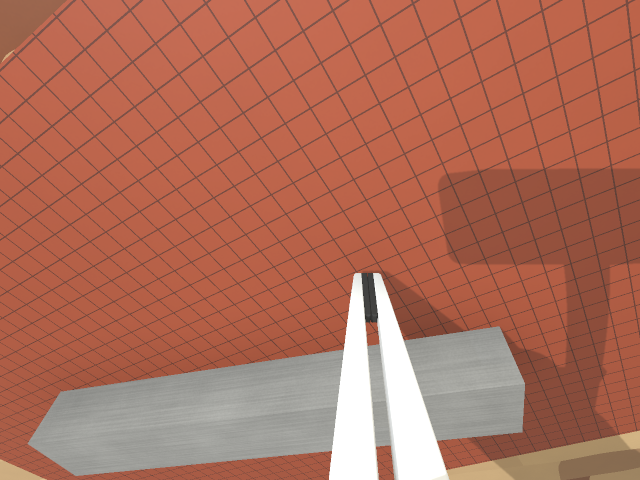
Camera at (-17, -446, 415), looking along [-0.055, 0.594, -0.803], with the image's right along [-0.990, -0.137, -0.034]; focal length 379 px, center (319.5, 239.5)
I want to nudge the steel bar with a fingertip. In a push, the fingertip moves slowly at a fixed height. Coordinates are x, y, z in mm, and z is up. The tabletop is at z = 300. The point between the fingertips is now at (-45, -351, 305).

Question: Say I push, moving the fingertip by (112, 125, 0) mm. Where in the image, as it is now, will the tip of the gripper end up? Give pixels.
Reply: (124, 414)

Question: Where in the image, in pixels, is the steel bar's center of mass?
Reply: (263, 409)

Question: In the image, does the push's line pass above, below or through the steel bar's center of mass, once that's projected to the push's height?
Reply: Above it

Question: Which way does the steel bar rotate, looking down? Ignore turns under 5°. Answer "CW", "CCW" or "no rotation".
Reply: CCW

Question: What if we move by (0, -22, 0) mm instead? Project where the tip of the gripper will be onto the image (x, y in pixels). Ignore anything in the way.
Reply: (379, 230)
